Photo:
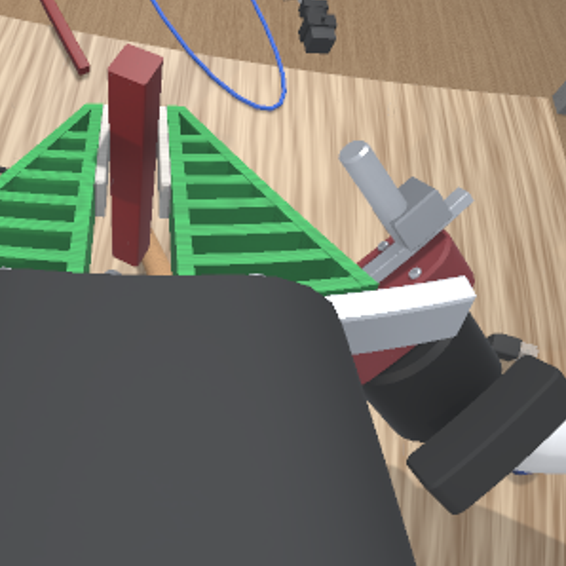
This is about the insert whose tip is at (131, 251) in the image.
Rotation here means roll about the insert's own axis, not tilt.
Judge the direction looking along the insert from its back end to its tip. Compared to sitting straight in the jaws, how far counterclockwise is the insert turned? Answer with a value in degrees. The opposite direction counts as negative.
-26.7
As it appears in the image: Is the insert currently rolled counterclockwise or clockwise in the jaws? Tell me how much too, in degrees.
clockwise, 26.7°
